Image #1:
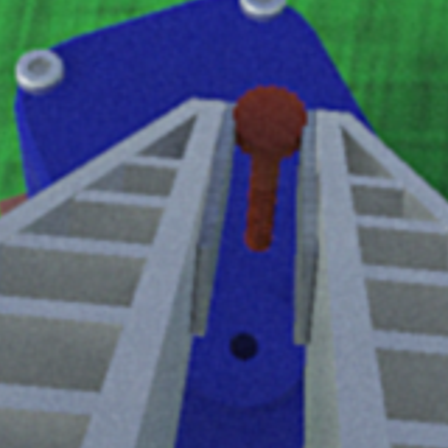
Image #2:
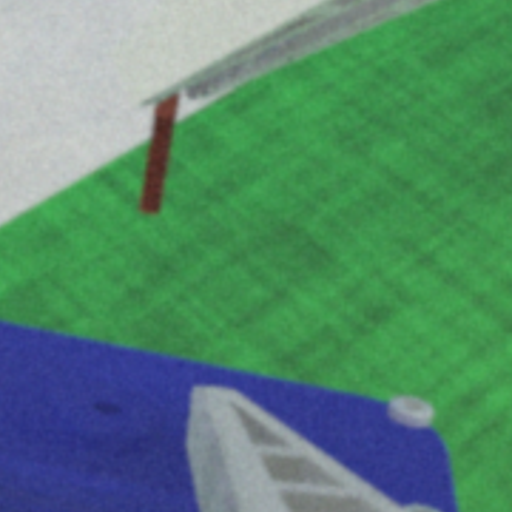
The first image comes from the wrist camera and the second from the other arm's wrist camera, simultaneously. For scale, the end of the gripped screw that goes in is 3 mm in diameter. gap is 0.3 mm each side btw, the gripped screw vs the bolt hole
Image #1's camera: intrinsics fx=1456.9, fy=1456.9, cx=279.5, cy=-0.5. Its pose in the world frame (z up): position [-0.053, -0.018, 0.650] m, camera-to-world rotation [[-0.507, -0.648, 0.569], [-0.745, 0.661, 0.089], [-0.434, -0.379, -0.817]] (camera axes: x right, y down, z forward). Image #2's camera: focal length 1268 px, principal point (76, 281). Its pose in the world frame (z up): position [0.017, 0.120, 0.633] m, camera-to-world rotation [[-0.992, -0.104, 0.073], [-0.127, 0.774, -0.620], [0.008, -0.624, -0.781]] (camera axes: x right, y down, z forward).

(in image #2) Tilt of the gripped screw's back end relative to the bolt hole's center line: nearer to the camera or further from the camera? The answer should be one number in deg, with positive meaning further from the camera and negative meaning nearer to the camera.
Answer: 0
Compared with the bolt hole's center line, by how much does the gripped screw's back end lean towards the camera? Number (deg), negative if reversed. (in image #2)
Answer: 0
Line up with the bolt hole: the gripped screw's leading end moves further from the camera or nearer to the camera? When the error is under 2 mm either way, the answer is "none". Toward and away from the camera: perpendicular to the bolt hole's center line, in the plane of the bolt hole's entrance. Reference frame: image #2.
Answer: none
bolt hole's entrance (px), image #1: (244, 345)
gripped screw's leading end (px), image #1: (258, 240)
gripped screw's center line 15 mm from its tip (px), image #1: (265, 164)
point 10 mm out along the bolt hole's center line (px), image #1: (247, 307)
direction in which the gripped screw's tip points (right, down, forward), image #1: [-0.06, 0.63, 0.78]
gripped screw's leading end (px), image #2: (149, 210)
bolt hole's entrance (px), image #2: (107, 406)
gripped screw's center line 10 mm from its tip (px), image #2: (162, 133)
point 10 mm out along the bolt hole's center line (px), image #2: (118, 338)
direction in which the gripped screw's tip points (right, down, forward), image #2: [-0.14, 0.93, 0.34]
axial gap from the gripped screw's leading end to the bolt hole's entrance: 27.8 mm
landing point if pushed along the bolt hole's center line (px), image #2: (117, 409)
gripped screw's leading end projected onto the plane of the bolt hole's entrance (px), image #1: (247, 355)
